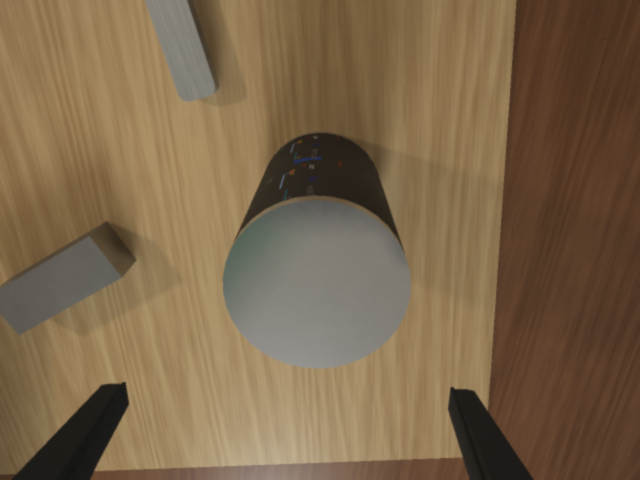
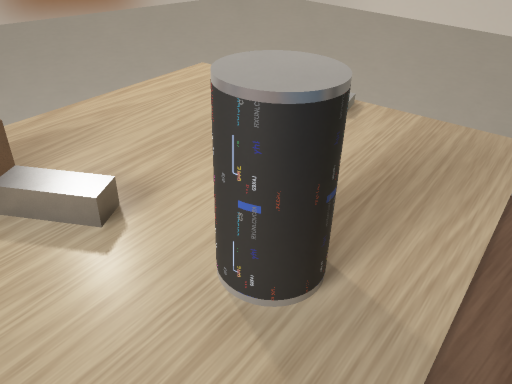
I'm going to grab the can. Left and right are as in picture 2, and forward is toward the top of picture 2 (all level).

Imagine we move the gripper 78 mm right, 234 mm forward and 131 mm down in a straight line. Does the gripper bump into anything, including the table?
No
